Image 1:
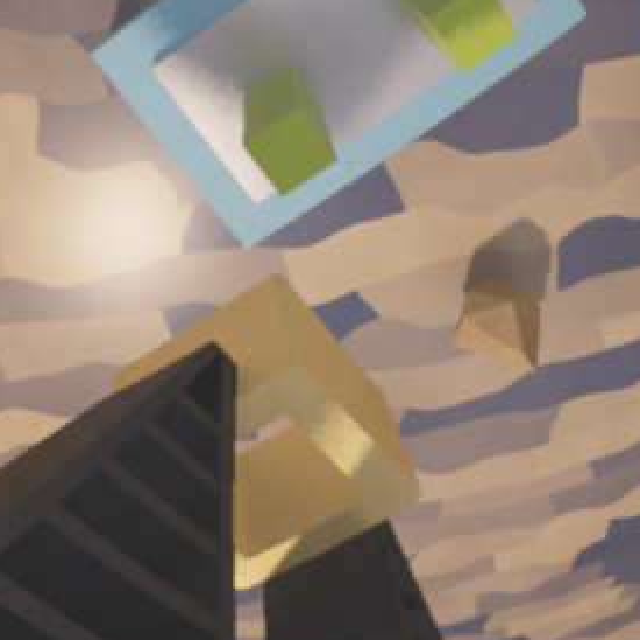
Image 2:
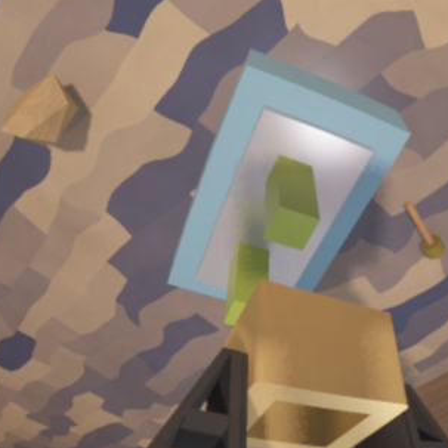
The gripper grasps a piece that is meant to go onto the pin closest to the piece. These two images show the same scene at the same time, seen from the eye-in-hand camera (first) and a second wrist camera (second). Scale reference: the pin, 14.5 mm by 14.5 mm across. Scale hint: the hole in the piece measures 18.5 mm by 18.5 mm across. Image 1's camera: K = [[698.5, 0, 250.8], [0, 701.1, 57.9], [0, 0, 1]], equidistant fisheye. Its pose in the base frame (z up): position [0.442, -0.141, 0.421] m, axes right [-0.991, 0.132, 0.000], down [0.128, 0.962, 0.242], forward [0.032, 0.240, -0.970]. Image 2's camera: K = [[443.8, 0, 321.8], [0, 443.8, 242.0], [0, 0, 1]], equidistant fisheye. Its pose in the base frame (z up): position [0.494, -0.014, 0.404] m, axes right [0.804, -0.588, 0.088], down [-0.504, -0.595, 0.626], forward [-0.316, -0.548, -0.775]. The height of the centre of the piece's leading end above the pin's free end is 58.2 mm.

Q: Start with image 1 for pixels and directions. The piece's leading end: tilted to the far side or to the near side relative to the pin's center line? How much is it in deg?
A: far side, 3 deg
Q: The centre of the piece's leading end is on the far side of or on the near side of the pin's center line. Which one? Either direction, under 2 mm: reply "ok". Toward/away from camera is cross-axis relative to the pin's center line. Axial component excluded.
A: far side
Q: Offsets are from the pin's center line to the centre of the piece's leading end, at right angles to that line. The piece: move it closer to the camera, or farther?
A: Closer
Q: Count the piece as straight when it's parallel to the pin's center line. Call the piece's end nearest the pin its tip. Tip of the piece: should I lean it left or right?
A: Right.
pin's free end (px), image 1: [290, 153]
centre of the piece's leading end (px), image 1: [252, 390]
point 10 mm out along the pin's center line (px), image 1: [293, 172]
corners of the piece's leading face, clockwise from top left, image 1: [110, 374], [277, 268], [387, 397], [232, 487]
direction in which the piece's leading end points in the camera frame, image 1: [-0.07, -0.18, 0.98]
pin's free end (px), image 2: [291, 229]
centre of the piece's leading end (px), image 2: [300, 335]
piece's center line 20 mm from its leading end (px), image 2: [303, 421]
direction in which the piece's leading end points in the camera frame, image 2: [-0.06, -0.69, 0.72]
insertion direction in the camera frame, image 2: [-0.09, -0.63, 0.77]
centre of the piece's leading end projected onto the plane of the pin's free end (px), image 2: [291, 189]
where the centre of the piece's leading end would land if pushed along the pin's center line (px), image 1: [252, 212]
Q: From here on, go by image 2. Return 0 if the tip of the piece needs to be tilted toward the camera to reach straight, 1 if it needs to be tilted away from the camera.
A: 1
